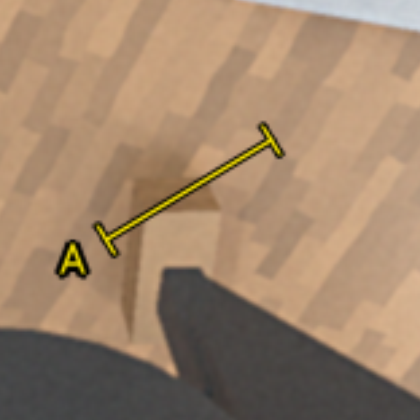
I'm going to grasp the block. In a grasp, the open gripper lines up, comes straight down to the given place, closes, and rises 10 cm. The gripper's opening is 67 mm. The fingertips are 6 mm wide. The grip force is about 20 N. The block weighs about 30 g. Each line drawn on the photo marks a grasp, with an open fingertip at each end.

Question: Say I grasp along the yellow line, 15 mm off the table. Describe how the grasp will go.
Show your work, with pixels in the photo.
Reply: Open fingertips: (106, 239) and (271, 140)
Way in: clear.
The fingers overlap it by 7 mm from their tips.
They meet a corner or a slope.
That's too steep for friction to hold.
Answer: It slips out as the fingers close.
